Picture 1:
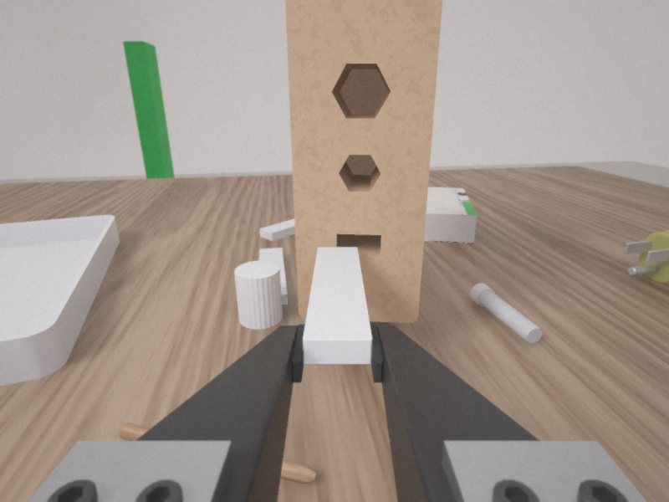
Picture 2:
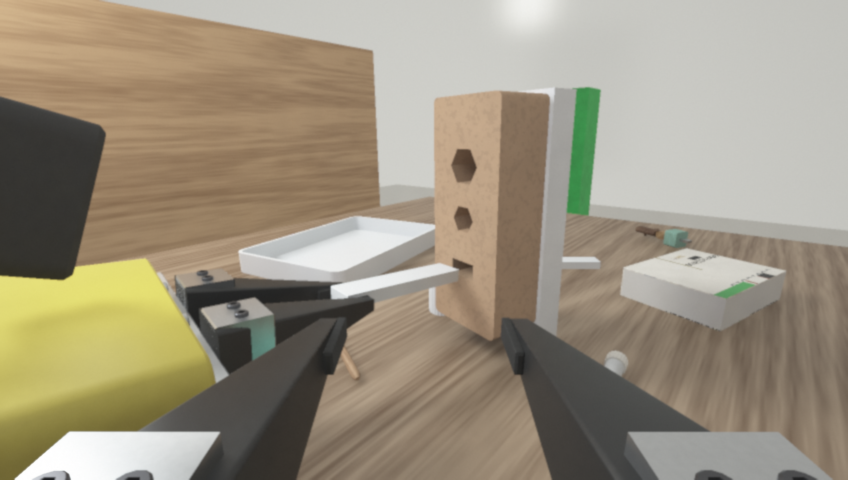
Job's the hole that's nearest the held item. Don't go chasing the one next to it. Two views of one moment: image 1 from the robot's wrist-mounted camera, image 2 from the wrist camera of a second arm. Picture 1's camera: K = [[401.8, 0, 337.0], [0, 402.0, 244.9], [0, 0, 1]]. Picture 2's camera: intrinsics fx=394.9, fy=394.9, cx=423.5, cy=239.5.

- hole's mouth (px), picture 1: (358, 245)
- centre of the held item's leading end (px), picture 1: (337, 255)
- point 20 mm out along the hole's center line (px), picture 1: (356, 266)
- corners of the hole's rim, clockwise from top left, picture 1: (336, 233), (381, 235), (380, 256), (336, 254)
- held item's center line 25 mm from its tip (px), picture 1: (337, 279)
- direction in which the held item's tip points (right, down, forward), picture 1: [0.00, -0.28, 0.96]
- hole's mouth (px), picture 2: (462, 269)
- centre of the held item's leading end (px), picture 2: (449, 271)
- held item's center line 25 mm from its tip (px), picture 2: (413, 280)
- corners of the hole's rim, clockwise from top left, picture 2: (452, 257), (473, 265), (472, 280), (452, 272)
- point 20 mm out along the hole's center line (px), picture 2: (432, 277)
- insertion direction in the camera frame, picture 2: [0.81, -0.17, 0.56]
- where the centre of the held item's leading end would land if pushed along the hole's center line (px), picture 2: (453, 270)
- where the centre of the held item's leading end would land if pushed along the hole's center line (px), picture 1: (338, 252)
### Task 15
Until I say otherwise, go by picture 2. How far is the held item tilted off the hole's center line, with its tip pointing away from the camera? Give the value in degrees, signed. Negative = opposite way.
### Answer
6
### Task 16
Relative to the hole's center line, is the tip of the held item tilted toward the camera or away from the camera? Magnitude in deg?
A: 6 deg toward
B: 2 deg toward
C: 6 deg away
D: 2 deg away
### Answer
C
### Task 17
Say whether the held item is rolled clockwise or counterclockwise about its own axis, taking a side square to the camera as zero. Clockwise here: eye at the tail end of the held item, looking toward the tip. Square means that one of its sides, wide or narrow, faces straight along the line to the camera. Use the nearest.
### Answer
clockwise
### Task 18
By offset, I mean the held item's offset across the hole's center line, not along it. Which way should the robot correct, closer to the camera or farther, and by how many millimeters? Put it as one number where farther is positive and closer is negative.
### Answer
-8 mm
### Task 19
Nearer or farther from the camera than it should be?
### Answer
farther
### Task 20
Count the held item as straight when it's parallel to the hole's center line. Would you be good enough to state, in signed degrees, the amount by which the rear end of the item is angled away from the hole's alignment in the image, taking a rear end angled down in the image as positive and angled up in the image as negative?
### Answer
-2°
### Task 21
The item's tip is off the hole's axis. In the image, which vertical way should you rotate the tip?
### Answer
Up
